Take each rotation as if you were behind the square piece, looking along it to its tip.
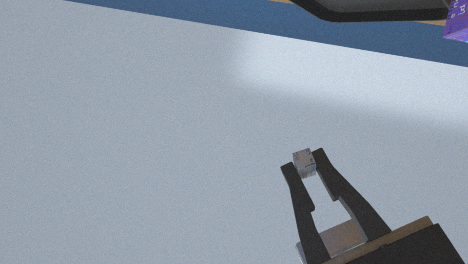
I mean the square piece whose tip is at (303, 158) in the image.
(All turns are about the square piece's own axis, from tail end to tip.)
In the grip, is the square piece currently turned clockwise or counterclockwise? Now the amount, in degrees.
counterclockwise, 6°
